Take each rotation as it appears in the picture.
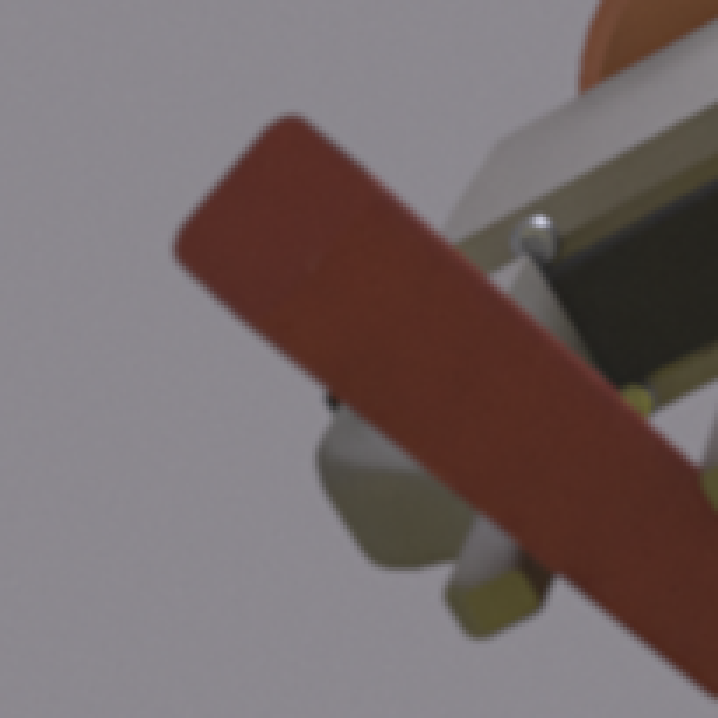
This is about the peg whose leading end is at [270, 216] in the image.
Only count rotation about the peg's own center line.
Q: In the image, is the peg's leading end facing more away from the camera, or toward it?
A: toward
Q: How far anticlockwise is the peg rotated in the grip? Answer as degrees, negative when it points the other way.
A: 28
